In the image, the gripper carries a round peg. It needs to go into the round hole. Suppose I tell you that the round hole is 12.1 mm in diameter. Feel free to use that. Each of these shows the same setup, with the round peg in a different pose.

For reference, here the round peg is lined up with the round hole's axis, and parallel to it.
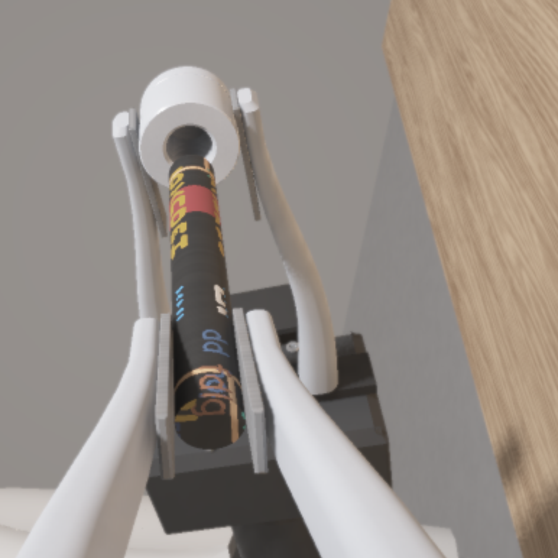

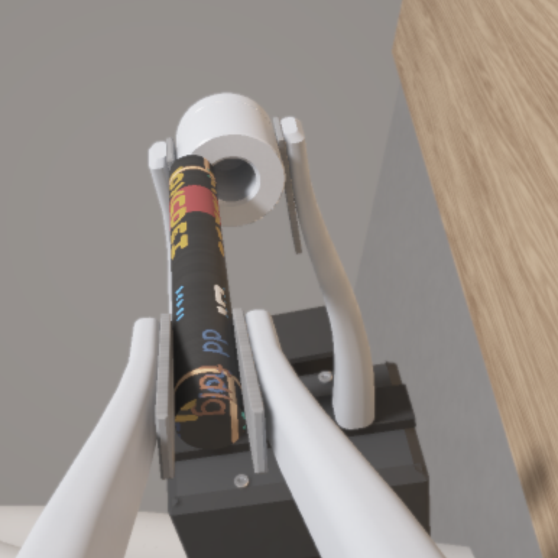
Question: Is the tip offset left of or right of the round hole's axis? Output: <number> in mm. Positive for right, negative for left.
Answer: -9.5
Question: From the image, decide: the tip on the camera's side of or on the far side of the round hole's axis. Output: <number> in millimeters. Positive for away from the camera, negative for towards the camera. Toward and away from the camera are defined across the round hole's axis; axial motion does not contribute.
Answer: -3.2
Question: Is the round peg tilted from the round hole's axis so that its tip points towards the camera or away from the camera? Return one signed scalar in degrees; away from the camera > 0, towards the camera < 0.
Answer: 0.0
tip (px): (191, 175)
